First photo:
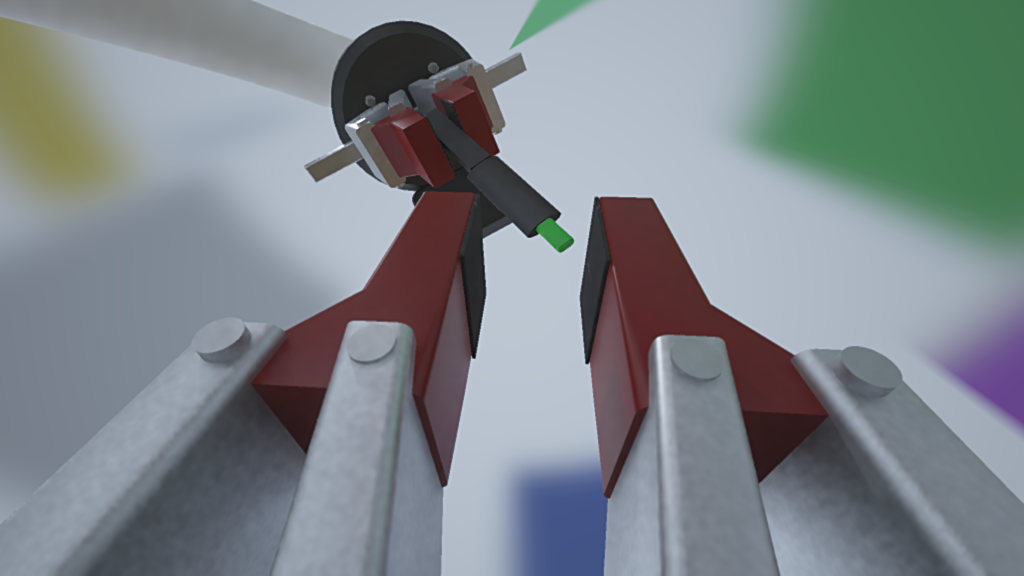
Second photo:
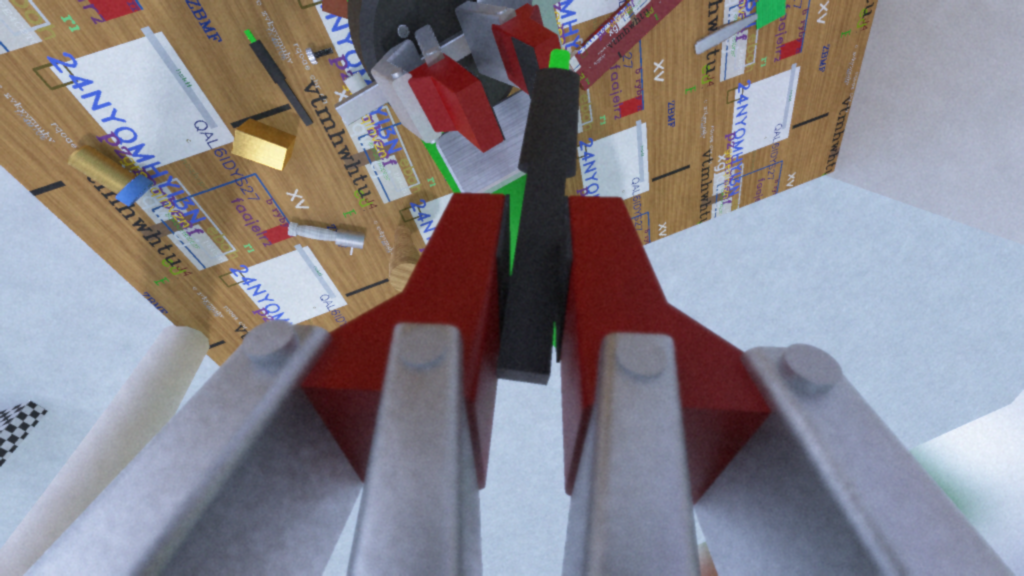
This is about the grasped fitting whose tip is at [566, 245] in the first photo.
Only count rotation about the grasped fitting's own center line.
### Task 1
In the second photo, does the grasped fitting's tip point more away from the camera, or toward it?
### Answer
away
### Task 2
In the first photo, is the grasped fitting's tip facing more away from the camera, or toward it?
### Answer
toward
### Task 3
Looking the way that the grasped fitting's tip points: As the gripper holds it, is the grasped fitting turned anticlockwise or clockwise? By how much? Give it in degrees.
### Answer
4° clockwise
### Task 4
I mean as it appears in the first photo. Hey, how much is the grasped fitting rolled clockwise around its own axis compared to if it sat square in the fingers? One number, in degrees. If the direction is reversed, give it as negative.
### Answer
-4
